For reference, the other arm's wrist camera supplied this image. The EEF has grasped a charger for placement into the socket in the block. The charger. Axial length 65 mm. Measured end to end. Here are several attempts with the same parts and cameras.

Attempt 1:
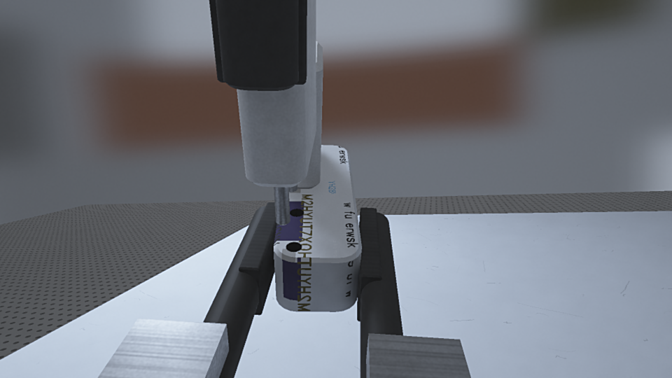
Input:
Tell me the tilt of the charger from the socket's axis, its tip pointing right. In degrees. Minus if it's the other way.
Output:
+1

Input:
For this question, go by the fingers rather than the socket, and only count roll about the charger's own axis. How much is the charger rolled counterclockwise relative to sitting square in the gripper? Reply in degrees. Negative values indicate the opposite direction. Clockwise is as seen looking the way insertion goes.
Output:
-4

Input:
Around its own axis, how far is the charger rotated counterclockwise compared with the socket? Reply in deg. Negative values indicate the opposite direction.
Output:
-4
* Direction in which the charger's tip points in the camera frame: [-0.02, 0.86, 0.51]

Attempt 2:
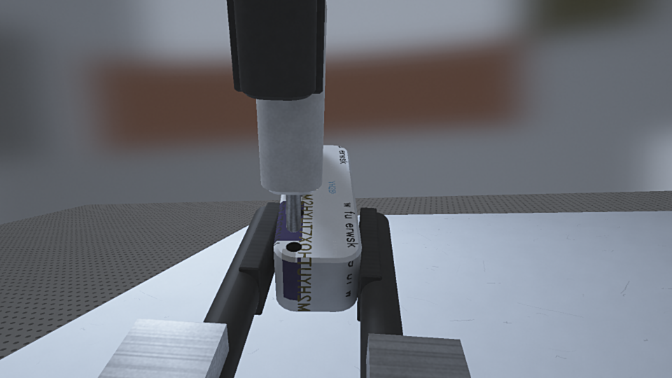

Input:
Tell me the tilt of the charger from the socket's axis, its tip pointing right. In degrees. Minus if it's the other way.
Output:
0

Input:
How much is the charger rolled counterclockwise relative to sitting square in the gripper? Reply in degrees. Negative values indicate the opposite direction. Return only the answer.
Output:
0

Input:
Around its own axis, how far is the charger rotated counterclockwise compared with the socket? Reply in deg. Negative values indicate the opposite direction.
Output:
0
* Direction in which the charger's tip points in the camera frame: [-0.04, 0.86, 0.51]
